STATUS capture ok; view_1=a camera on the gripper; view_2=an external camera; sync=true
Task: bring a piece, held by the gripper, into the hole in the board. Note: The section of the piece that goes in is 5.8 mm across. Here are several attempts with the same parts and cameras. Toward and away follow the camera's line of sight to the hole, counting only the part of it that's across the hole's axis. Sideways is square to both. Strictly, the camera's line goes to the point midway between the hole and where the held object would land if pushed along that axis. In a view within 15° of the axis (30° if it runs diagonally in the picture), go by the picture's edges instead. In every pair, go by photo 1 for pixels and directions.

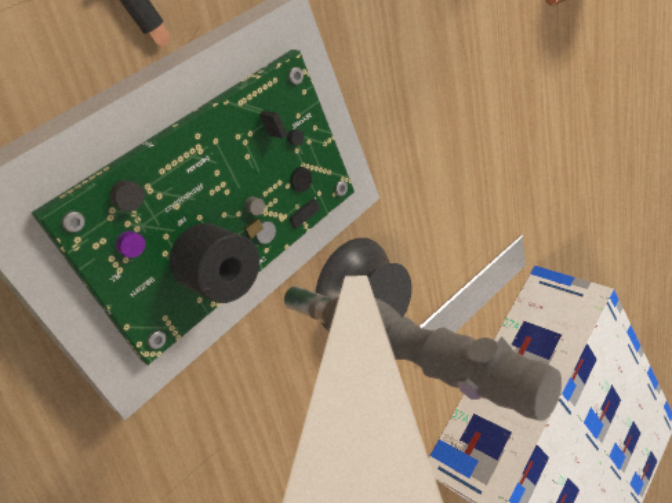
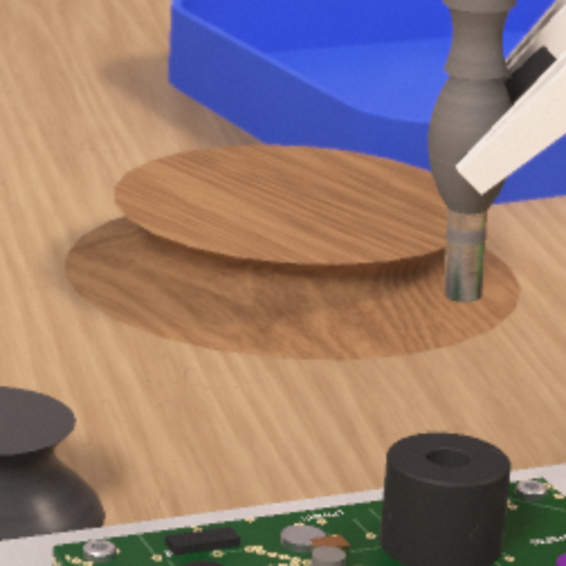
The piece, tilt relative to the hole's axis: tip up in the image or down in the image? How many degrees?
down, 2.6 deg
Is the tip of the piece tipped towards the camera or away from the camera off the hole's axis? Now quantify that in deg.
towards, 0.7 deg
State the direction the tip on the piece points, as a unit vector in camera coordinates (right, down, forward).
[-0.76, -0.18, 0.63]
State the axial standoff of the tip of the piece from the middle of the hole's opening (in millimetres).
26.4 mm

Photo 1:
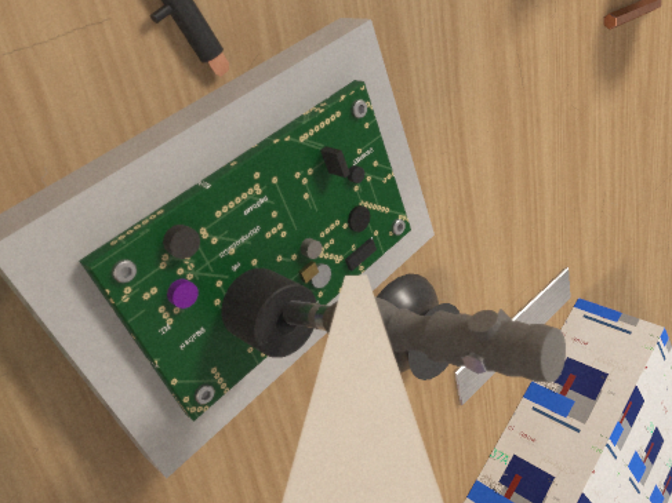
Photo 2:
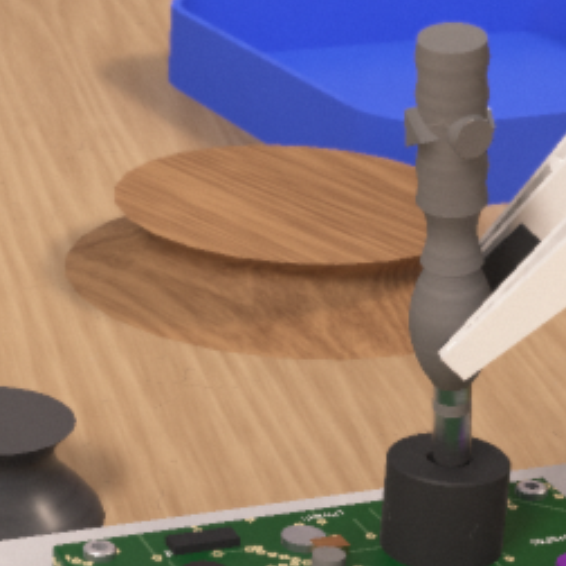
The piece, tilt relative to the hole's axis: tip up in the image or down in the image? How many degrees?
down, 12.2 deg
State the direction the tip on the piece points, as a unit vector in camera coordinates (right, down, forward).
[-0.78, -0.02, 0.63]
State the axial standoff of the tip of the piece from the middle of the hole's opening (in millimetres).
1.6 mm

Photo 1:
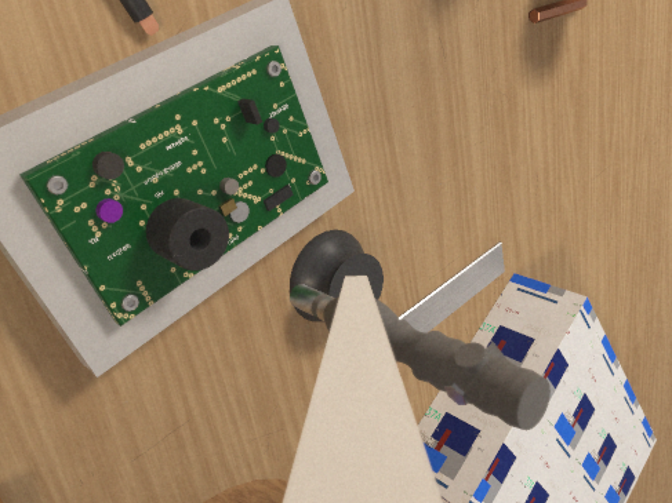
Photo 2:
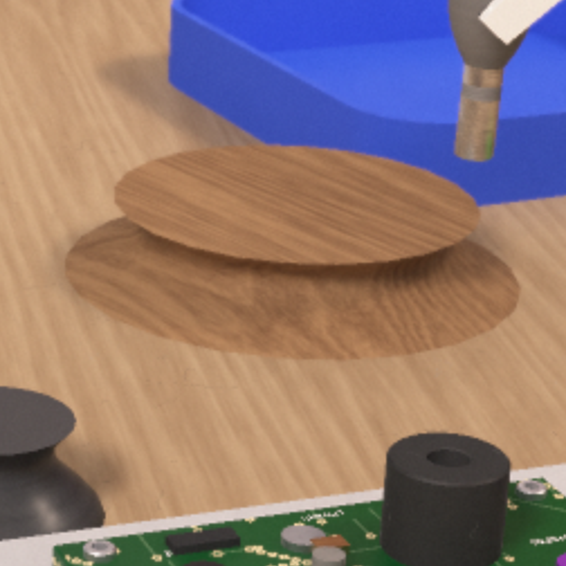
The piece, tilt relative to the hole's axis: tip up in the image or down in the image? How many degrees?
down, 0.7 deg
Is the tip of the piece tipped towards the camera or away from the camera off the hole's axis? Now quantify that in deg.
away, 1.9 deg
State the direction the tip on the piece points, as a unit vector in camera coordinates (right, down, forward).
[-0.70, -0.19, 0.69]
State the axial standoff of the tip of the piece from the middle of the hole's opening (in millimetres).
47.2 mm

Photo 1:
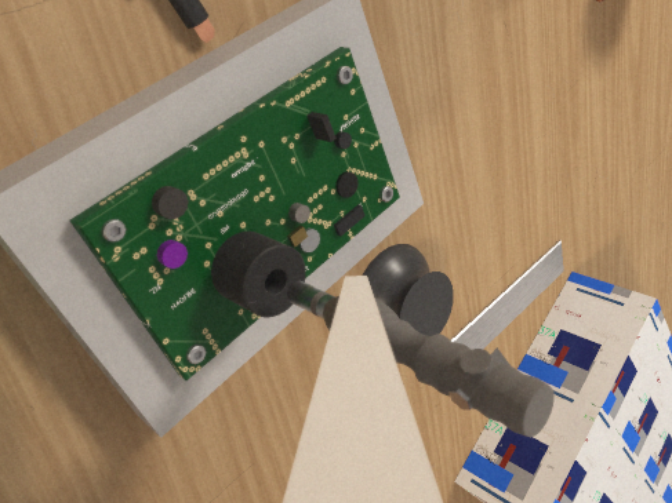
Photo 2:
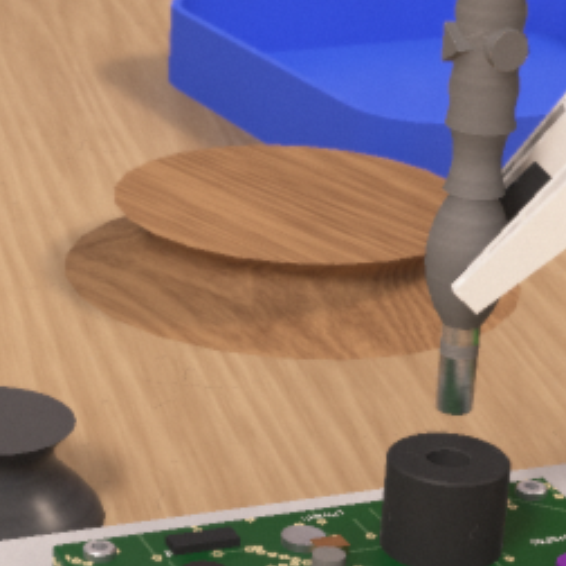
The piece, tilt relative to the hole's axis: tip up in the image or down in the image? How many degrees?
0.0 deg
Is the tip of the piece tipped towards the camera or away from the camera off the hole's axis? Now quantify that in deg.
0.0 deg
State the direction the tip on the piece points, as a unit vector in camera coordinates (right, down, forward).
[-0.72, -0.23, 0.65]
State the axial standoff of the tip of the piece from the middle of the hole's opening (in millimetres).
8.2 mm
